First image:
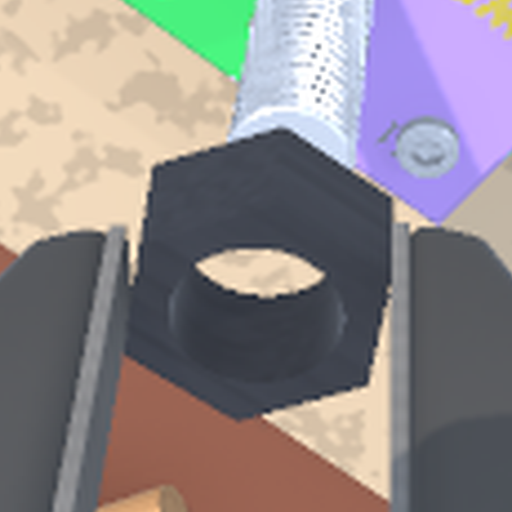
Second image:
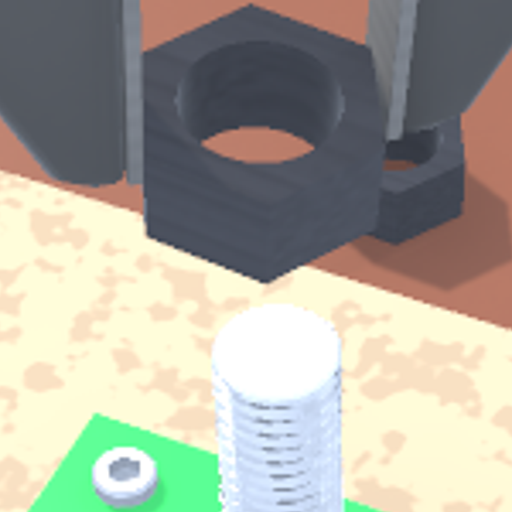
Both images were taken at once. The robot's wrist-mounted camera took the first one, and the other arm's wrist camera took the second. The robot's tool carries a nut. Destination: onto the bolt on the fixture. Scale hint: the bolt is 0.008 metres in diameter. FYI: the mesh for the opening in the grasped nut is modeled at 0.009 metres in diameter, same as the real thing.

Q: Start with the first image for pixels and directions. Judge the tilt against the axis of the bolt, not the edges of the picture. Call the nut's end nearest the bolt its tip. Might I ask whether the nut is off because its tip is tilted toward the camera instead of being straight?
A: Yes
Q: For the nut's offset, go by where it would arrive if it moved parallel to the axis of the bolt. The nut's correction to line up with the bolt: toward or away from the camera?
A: Away
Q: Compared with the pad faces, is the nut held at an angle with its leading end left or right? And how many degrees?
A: 0 degrees
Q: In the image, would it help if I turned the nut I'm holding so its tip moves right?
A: Yes
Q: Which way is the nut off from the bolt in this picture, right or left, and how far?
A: Left, 0.7 mm
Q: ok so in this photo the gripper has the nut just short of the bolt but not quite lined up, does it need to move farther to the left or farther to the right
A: farther to the right
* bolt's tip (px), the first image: [288, 163]
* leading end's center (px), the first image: [264, 231]
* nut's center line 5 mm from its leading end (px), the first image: [258, 293]
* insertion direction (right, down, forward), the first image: [0.03, -0.43, 0.90]
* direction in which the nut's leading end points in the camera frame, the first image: [-0.01, -0.51, 0.86]
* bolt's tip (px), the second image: [276, 349]
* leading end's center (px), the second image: [256, 186]
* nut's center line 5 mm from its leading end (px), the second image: [258, 124]
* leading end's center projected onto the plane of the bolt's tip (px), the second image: [261, 320]
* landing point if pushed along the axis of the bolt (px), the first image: [282, 126]
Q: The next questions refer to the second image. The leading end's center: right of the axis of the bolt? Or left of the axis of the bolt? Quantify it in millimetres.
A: 0.8 mm left
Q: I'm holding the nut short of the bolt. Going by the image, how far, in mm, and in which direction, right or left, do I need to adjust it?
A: 0.8 mm, right
